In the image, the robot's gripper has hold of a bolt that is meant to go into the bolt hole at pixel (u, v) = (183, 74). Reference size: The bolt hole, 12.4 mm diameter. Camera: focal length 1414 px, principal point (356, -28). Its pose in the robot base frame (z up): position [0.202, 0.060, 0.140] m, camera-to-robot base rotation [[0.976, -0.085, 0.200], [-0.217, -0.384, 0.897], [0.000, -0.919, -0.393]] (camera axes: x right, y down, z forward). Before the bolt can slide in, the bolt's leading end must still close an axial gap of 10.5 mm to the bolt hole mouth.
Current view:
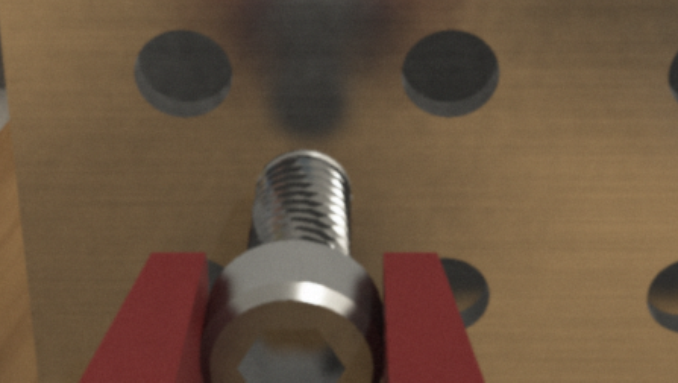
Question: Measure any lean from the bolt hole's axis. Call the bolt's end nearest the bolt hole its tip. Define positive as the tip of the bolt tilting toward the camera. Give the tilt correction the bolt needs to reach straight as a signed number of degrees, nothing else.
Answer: 2

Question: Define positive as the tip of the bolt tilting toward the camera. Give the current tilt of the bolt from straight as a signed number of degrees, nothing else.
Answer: -2

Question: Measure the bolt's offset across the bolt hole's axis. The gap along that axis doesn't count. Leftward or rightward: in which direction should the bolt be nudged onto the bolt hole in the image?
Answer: Leftward

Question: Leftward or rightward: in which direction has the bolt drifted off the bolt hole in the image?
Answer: Rightward

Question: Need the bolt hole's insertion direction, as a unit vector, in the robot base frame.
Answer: [0.22, 0.98, 0.00]

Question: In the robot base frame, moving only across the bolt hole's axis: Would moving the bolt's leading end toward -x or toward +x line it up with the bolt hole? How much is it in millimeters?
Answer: 15.0 mm -x

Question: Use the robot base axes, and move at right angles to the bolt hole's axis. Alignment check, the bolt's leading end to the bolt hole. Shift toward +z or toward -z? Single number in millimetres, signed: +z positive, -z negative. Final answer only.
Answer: 10.5

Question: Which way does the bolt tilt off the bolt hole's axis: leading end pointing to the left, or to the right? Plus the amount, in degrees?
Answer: 0°

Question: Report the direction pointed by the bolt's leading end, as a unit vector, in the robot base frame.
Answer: [0.22, 0.98, -0.03]

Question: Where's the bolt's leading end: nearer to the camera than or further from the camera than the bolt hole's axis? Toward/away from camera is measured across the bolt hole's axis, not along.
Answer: further
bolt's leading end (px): (303, 190)
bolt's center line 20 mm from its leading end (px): (297, 284)
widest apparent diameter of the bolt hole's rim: 99 px
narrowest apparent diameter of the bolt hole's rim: 87 px
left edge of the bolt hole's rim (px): (134, 67)
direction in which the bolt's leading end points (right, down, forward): [0.00, -0.37, 0.93]
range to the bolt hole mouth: 18.0 cm
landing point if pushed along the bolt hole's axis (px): (306, 146)
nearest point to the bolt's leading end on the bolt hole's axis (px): (173, 114)
